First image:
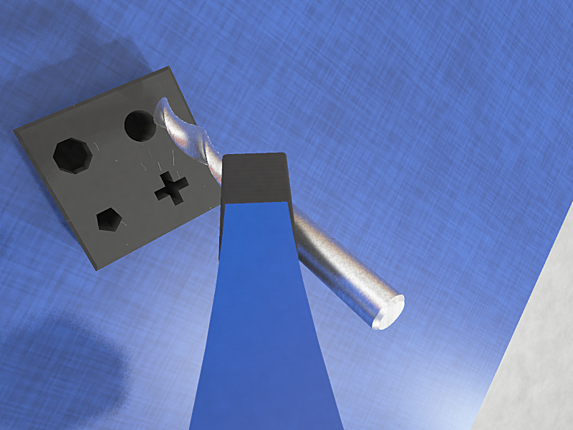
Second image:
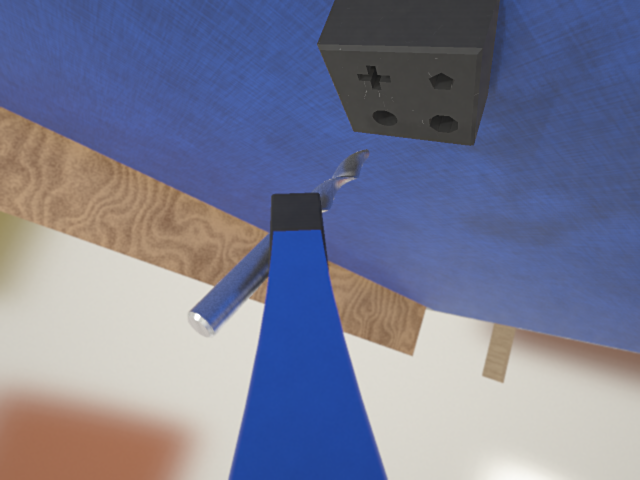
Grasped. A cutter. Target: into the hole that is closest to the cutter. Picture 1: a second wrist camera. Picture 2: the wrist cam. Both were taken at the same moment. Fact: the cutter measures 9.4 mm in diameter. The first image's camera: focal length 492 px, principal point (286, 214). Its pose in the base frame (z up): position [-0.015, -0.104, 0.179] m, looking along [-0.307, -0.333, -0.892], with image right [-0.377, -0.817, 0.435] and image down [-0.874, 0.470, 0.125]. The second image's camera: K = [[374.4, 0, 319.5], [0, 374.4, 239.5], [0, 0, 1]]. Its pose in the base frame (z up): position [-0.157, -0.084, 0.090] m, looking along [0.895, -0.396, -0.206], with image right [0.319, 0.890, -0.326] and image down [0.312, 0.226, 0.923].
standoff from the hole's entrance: 18.1 mm
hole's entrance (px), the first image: (140, 126)
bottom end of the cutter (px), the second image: (362, 156)
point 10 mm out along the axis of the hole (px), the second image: (377, 138)
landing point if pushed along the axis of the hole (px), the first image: (149, 114)
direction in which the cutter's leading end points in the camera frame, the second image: [0.51, -0.59, 0.63]
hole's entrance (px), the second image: (384, 118)
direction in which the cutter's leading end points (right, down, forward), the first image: [-0.62, -0.54, 0.56]
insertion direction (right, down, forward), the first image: [-0.44, -0.12, 0.89]
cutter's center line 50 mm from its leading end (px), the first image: (253, 192)

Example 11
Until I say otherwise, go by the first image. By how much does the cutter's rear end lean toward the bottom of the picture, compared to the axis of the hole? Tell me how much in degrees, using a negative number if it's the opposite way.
27

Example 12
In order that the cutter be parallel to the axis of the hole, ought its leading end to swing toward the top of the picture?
no
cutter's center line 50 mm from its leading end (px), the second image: (298, 223)

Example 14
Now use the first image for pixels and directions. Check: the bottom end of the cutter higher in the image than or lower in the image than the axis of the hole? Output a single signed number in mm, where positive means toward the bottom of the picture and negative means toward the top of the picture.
-4.2
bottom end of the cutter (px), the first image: (160, 110)
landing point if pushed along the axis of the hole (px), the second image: (375, 120)

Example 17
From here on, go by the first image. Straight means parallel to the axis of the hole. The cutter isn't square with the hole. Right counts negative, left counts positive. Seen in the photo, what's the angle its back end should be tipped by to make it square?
17°
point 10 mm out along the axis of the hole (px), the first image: (145, 124)

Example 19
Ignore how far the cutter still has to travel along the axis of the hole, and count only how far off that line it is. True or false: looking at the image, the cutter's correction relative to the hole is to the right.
False

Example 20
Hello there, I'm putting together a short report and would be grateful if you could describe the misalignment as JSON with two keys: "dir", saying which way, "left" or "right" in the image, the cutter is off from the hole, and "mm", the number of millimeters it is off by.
{"dir": "right", "mm": 3.4}

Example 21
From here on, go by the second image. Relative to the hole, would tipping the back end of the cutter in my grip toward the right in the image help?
Yes
